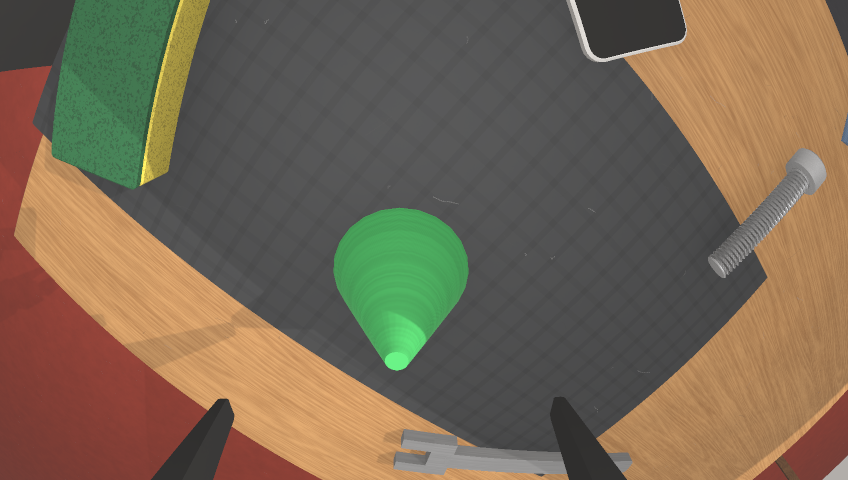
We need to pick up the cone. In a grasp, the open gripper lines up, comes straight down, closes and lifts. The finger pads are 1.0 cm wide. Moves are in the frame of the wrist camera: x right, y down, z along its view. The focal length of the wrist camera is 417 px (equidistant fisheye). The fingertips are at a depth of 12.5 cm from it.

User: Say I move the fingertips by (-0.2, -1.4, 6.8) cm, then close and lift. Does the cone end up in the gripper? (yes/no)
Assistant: yes

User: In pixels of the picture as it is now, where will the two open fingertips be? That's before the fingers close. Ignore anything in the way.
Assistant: (284, 328) and (508, 325)
